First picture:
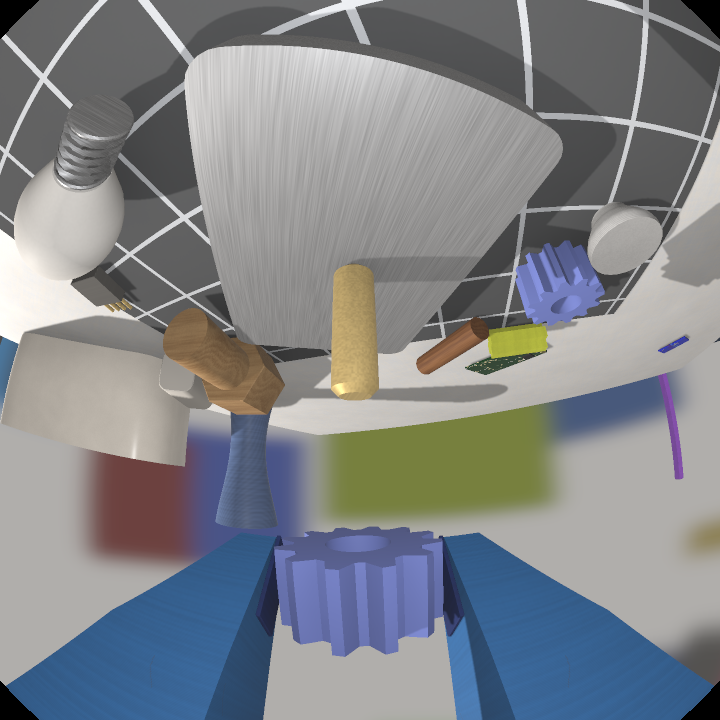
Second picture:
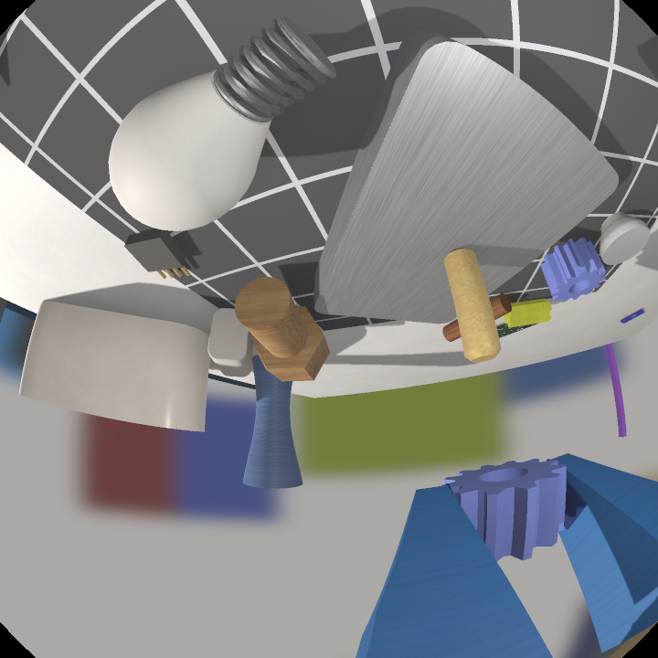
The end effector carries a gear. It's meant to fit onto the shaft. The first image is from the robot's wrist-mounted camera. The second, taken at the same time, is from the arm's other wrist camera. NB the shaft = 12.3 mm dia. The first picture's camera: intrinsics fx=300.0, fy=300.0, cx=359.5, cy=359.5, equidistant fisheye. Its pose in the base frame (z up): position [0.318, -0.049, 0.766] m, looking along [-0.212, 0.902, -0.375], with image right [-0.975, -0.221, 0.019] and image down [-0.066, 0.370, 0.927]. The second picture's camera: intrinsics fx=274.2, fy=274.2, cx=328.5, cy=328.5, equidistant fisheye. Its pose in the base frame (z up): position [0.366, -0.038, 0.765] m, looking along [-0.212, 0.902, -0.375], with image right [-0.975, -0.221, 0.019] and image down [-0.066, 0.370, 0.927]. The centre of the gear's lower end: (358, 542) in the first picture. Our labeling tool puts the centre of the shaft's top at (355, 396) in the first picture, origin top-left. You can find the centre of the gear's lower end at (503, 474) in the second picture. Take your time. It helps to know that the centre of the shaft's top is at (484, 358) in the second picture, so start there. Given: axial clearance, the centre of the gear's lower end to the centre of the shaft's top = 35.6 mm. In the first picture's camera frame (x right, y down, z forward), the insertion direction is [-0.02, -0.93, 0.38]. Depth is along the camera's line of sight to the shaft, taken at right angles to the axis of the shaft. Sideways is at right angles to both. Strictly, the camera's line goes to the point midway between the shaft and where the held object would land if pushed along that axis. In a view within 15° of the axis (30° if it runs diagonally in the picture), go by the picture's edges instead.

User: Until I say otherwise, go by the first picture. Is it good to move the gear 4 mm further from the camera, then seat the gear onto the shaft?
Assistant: Not yet. Tilt the gear's tail end 2° nearer to the camera, pivoting on its leading end. Then make that move, and slide it straight on.

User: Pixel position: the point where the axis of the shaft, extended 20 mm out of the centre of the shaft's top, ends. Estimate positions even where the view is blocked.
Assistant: (356, 476)

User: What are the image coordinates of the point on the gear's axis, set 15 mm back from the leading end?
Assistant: (361, 600)

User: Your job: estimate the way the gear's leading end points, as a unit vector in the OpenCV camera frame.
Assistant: [-0.05, -0.94, 0.34]

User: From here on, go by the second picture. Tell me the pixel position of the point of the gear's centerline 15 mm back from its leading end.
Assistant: (503, 521)

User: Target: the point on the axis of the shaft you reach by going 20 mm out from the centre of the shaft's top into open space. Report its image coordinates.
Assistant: (492, 422)

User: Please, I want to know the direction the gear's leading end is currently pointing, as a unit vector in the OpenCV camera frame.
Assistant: [-0.05, -0.94, 0.34]

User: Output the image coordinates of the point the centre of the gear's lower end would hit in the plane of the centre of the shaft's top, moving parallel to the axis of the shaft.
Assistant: (490, 355)

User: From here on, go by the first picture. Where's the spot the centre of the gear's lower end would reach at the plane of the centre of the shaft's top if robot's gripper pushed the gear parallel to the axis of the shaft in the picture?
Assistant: (355, 392)

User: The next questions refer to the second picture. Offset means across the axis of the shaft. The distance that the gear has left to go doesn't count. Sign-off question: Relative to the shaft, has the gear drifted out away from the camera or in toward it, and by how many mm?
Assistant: In toward the camera, 3 mm

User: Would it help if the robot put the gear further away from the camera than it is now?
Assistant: Yes
